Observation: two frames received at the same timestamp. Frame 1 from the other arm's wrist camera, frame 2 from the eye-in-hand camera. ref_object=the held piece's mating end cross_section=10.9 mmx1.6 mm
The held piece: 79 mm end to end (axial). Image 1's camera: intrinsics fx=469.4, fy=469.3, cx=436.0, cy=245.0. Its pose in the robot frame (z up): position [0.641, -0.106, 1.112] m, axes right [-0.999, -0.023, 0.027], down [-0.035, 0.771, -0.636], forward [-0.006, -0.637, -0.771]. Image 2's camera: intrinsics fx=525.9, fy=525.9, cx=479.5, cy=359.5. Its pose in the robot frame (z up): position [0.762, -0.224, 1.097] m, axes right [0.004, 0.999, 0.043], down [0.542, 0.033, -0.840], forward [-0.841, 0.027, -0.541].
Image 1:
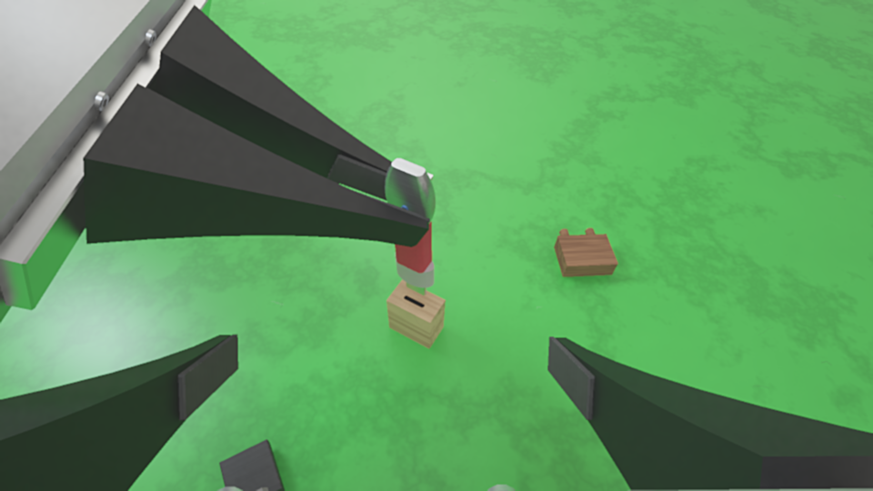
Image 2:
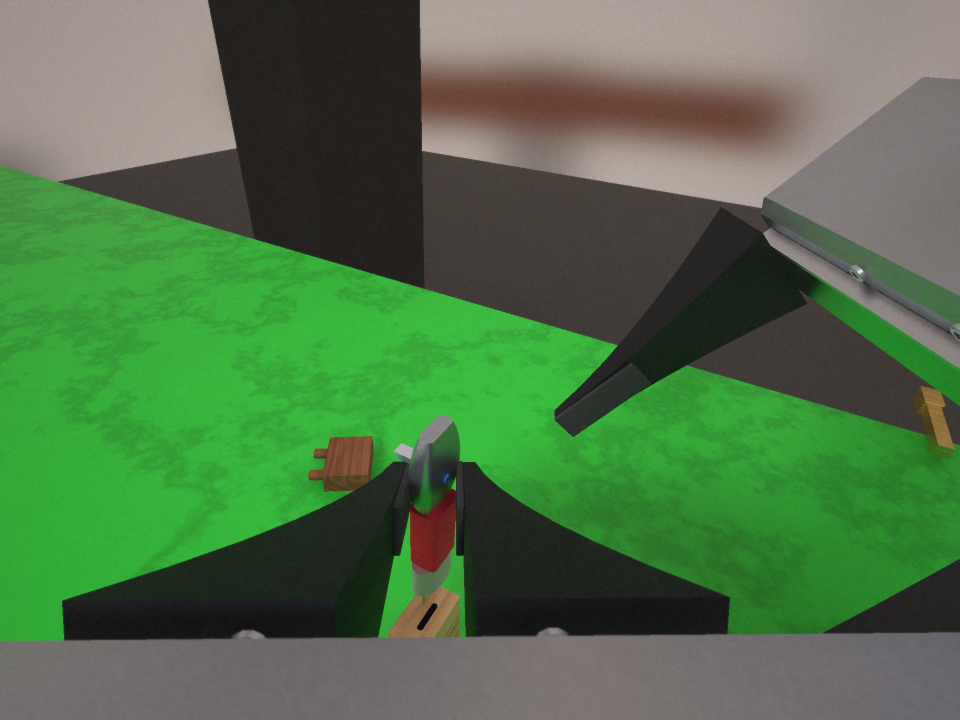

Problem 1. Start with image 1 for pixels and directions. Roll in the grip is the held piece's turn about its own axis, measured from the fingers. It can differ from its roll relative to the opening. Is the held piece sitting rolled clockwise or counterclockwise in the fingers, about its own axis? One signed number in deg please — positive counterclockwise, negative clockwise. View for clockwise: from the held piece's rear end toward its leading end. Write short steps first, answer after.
Across its leading end, its midline runs from (407, 285) to (425, 294)
Square in the fingers, that would run from (405, 290) to (427, 290)
So it's rolled about 30° clockwise
Final answer: -30

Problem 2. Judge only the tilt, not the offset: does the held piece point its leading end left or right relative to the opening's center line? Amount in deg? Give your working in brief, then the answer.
Leading end at (416, 290)
50 mm back along its center line: (411, 221)
If it were straight, that would be at (415, 219)
The difference has a component of 3.6 px left
At about 2.52 px/mm, that's 3.6 / 2.52 = 1.4 mm
Its rear end leans asin(1.4 / 50) = 2° that way, so its leading end points right
Final answer: right, 2 deg

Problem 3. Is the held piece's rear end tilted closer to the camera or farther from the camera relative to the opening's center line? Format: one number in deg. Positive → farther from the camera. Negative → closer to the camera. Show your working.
If it were straight, the held piece would be seen about 34° from end-on
It's seen about 33° from end-on
Its rear end leans 34 - 33 = 1° closer to the camera, so its leading end points farther from the camera
Final answer: -1

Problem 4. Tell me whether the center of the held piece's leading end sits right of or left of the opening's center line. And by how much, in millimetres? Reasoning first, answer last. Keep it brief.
Leading end at (416, 290), opening at (414, 301)
Gap along the axis ≈ 12.4 mm
Pushed straight in, it lands at (416, 304)
Its miss has a component of 2.3 px right
Scale that way ≈ 1.99 px/mm
Offset = 2.3 / 1.99 = 1.2 mm
Final answer: right, 1.2 mm

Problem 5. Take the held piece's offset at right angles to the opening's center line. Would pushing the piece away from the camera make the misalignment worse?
No
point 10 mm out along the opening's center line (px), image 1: (413, 290)
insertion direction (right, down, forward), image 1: [-0.03, 0.64, 0.77]
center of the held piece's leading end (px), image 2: (431, 593)
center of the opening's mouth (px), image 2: (427, 616)
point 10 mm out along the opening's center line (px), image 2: (427, 600)
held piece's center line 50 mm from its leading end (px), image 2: (434, 499)
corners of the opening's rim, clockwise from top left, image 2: (433, 602), (438, 605), (421, 631), (415, 628)
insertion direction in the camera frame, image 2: [-0.04, 0.84, 0.54]
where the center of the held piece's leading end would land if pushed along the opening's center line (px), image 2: (431, 613)

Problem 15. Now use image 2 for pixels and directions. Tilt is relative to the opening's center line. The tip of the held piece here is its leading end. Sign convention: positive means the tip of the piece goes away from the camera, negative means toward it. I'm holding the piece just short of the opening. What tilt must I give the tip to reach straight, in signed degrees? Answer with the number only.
-2

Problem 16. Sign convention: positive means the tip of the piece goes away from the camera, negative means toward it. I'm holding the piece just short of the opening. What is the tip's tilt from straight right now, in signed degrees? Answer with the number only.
2
